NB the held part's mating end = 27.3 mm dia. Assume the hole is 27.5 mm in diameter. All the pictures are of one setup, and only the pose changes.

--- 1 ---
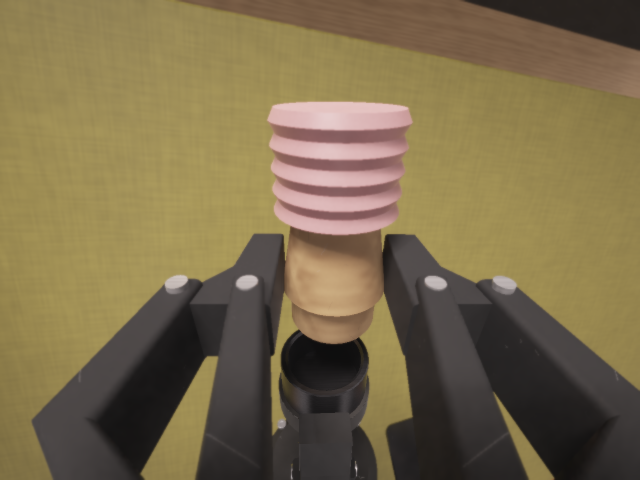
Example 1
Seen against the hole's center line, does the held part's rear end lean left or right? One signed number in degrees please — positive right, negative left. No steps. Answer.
-0.1
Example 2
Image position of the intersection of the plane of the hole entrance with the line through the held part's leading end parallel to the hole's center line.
(330, 355)
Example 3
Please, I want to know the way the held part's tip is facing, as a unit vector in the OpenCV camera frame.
[-0.01, 0.88, 0.48]
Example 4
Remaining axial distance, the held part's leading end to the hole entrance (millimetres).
21.0 mm

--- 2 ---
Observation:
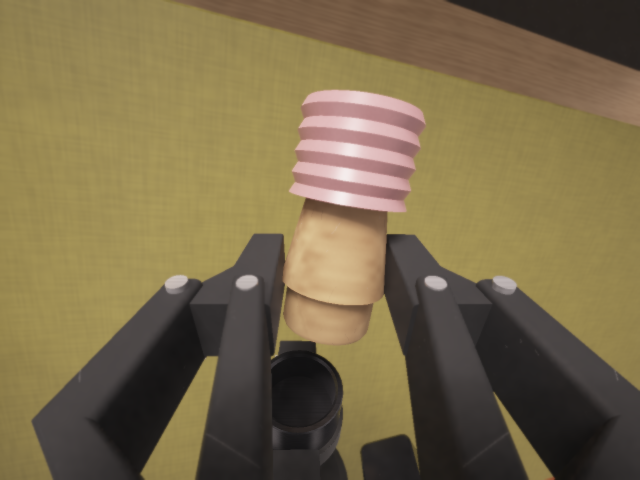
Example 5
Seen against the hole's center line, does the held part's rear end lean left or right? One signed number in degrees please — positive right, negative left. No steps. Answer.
4.9
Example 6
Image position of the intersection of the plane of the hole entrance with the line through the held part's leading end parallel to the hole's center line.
(318, 384)
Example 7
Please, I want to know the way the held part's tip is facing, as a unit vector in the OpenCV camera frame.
[-0.16, 0.96, 0.22]
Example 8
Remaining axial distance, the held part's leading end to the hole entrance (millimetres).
33.1 mm

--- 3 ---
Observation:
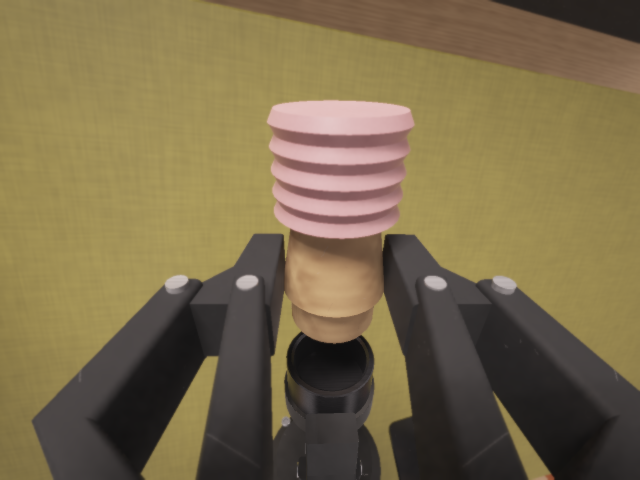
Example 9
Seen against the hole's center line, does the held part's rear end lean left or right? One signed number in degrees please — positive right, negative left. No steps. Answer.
0.0
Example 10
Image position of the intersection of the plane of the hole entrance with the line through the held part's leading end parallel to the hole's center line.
(330, 354)
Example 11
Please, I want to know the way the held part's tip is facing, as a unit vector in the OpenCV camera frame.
[-0.01, 0.86, 0.51]
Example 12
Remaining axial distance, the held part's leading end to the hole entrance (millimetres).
21.6 mm

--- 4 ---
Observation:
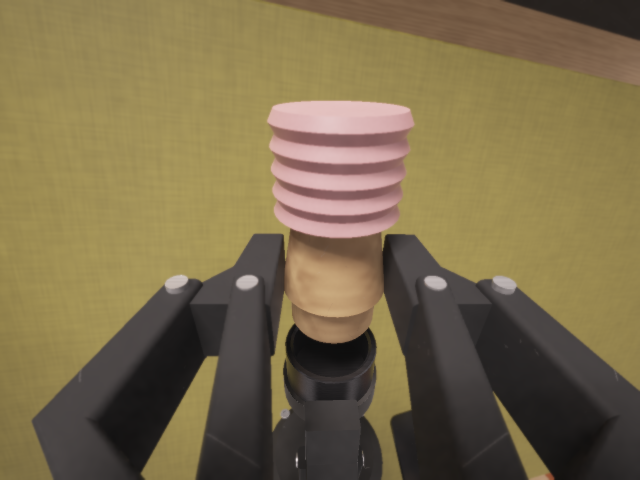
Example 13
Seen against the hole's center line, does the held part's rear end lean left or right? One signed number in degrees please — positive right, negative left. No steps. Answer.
0.0
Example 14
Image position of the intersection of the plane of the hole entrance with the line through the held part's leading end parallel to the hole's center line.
(330, 340)
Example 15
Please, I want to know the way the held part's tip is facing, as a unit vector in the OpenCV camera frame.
[-0.01, 0.86, 0.50]
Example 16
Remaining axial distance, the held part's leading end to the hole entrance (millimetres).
13.9 mm

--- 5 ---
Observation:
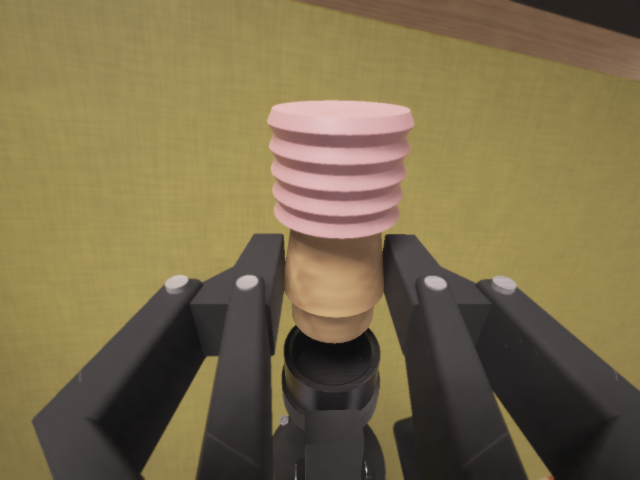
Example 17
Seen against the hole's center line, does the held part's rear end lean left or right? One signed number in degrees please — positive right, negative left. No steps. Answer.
0.0
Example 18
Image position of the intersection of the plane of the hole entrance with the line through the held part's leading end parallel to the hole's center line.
(331, 334)
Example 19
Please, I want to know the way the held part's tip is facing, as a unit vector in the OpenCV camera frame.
[-0.01, 0.86, 0.51]
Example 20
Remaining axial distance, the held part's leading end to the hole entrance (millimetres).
10.5 mm

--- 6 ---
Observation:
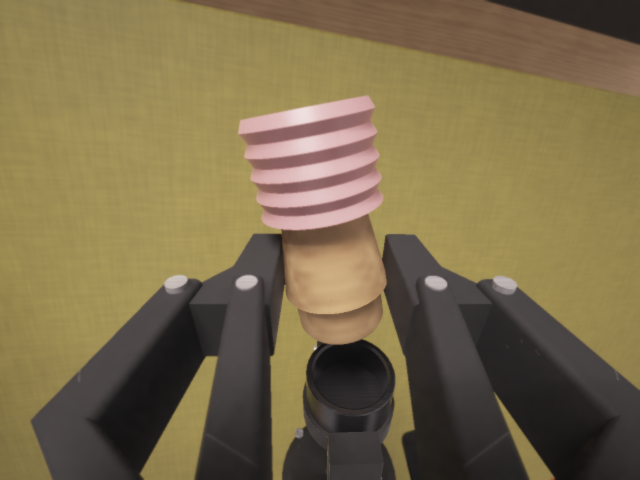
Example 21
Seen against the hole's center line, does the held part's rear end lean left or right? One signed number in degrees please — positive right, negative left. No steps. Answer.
-11.4
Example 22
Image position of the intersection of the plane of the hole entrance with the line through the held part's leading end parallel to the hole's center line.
(338, 366)
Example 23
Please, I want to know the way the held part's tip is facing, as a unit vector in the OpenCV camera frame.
[0.17, 0.90, 0.41]
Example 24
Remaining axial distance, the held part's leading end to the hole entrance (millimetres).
26.4 mm

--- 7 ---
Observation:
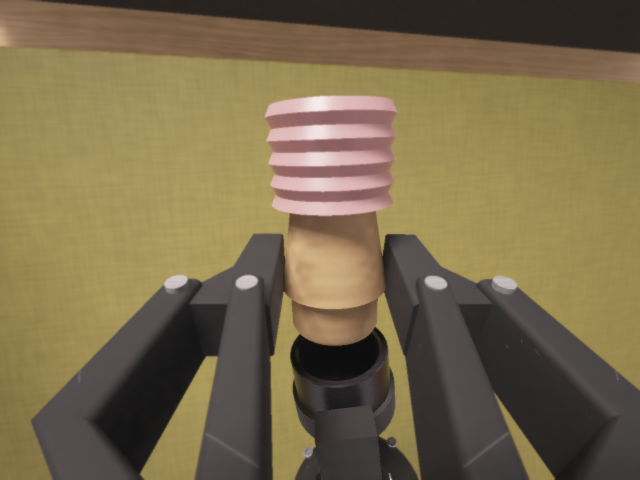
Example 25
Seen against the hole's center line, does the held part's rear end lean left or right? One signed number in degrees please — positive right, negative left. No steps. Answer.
5.5
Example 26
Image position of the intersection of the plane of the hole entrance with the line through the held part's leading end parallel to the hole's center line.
(338, 346)
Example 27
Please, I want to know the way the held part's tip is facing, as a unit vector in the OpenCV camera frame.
[0.03, 0.95, 0.32]
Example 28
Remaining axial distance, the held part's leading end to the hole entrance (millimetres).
10.9 mm

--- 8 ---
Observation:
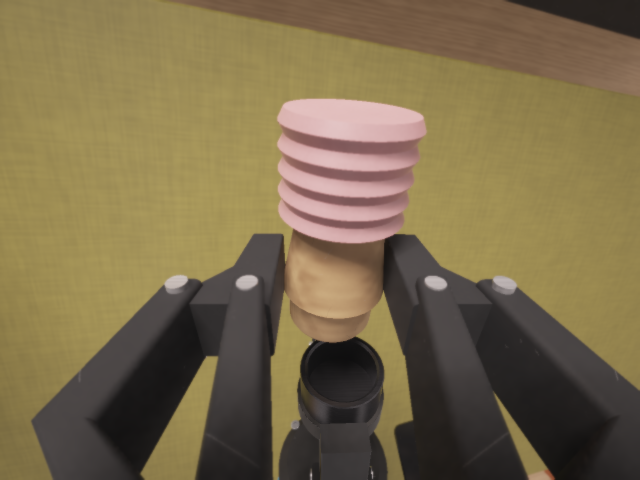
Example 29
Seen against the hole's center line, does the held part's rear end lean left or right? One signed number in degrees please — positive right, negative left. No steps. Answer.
3.2
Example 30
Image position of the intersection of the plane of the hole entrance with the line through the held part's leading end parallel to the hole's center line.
(327, 365)
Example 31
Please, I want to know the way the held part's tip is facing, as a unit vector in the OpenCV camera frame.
[-0.07, 0.84, 0.54]
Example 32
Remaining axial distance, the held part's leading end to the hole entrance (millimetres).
29.4 mm
